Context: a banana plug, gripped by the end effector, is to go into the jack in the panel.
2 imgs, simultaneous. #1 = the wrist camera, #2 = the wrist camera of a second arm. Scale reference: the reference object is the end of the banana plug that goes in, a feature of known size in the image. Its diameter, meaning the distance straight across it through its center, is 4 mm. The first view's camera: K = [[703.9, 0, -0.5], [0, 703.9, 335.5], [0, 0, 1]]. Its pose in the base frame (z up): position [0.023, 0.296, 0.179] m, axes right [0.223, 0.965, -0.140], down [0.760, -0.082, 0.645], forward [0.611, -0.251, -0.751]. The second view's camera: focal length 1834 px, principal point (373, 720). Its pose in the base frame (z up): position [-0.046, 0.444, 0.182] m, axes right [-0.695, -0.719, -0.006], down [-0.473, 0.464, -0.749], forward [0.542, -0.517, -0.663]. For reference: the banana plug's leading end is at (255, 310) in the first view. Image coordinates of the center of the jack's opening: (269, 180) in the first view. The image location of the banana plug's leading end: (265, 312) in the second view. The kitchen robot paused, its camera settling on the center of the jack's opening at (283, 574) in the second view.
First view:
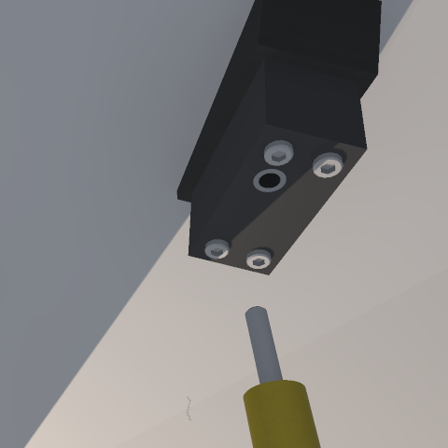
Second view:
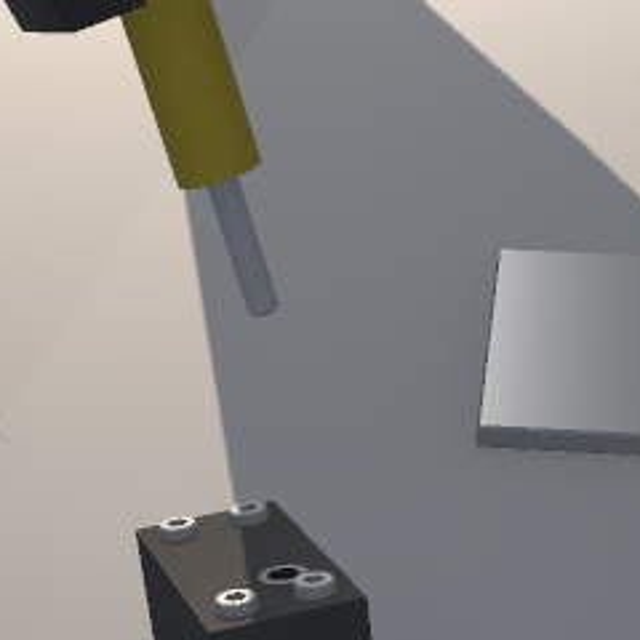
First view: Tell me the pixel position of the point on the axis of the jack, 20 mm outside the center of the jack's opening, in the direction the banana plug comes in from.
(271, 250)
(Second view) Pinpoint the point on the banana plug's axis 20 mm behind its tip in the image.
(214, 157)
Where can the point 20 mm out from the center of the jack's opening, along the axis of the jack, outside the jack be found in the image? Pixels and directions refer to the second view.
(264, 430)
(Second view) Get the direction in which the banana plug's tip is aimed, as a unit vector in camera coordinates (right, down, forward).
[0.28, 0.83, 0.48]
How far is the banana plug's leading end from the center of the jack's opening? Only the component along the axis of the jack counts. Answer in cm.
3.5 cm
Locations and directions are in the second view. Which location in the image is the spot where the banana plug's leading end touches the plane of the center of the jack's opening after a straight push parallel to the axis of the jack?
(297, 565)
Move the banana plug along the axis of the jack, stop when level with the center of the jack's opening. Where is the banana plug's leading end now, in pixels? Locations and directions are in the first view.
(253, 184)
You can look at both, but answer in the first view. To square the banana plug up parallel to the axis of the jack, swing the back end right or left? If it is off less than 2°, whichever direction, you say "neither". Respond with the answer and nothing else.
Left
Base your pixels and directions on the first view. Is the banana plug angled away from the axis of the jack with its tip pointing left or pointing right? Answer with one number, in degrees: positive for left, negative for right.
+10
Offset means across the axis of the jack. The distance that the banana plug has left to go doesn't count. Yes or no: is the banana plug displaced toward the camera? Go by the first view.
No
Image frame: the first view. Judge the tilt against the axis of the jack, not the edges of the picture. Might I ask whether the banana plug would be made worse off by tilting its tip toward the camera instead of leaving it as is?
Yes
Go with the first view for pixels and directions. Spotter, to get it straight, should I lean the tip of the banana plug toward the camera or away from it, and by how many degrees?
Away from the camera, 5°
